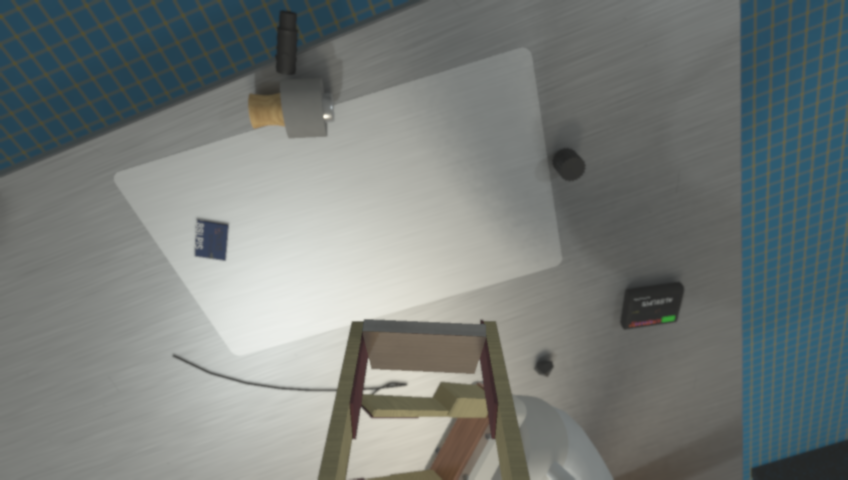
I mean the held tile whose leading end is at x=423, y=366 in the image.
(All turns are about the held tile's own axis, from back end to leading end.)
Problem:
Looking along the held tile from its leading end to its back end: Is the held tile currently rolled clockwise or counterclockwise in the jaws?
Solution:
Counterclockwise
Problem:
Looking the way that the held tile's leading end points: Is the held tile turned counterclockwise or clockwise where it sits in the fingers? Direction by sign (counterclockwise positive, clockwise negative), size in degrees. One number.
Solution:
-2
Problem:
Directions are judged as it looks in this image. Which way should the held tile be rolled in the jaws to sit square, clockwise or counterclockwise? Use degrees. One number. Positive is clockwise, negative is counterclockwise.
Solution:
-2
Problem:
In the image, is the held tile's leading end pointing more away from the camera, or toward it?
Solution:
Away
